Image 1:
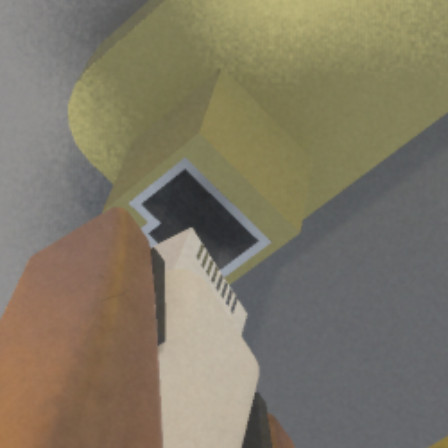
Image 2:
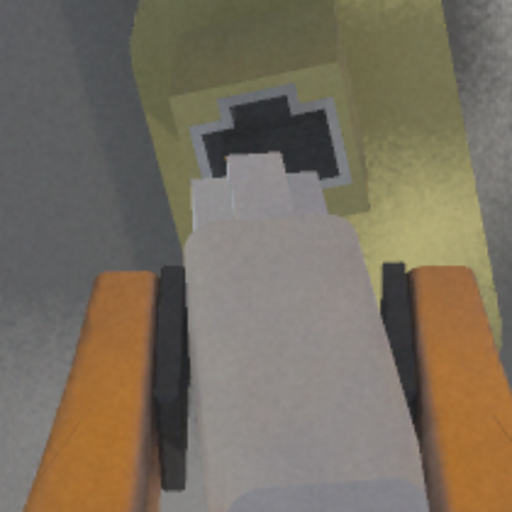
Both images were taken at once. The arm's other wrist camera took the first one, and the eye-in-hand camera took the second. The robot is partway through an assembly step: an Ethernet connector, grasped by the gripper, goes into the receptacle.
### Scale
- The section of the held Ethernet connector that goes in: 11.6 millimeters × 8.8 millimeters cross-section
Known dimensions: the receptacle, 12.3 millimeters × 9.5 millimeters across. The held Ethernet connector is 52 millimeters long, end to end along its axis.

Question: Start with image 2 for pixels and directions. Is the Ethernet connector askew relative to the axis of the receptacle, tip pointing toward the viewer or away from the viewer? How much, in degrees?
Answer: toward, 3.2°

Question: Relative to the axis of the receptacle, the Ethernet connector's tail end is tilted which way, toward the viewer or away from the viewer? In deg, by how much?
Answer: away, 3.2°

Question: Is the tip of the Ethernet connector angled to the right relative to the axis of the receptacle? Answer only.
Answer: no

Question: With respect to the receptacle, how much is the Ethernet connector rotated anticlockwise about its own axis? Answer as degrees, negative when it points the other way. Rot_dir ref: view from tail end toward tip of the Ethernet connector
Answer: -11.6

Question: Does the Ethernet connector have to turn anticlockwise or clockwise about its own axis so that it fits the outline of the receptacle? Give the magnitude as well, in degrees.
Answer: anticlockwise, 11.6°

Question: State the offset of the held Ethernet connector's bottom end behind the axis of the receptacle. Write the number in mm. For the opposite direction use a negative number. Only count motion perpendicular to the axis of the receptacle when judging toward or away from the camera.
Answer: 0.4

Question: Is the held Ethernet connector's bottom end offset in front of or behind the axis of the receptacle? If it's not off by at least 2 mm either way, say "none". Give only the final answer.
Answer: none
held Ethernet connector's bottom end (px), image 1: (194, 282)
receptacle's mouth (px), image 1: (200, 222)
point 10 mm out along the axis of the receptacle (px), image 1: (185, 268)
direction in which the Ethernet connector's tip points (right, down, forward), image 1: [0.17, -0.36, 0.92]
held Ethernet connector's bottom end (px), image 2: (254, 205)
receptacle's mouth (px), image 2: (271, 155)
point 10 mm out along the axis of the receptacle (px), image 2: (270, 198)
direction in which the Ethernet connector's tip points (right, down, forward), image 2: [-0.08, -0.54, 0.84]
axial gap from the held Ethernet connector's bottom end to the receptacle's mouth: 11.0 mm
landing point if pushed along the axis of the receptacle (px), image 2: (255, 158)
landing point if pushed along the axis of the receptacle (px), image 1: (209, 231)

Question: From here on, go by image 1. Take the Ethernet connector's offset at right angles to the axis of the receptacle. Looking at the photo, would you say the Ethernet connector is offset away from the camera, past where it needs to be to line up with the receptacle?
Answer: Yes

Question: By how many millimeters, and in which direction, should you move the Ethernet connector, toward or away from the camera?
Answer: 0.8 mm toward the camera

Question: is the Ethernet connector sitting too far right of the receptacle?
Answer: yes
